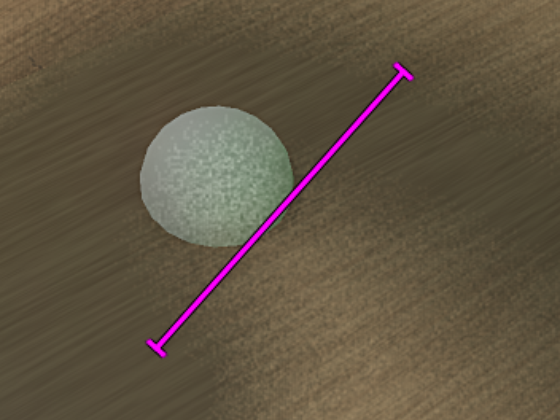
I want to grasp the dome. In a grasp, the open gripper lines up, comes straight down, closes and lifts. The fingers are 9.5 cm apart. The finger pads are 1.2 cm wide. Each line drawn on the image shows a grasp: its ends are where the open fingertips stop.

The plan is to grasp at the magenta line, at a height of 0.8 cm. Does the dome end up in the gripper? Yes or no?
No
